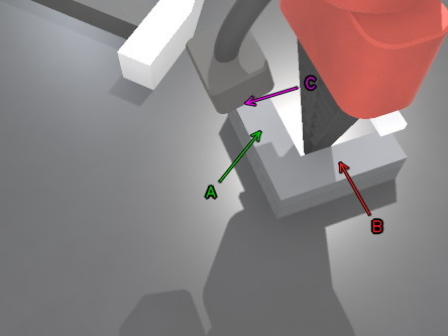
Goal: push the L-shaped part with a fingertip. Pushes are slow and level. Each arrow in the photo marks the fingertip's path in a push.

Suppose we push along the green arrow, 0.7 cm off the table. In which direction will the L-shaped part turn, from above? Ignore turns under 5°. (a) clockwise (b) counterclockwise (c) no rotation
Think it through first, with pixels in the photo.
The push goes from [219, 181] to [259, 132].
In the photo, it goes mostly up.
The center of mass is at [301, 156]. Projected to the push's height, it's at [300, 162].
The push's line passes left of the center of mass.
Pushing up, left of the center of mass, turns it clockwise.
Answer: a
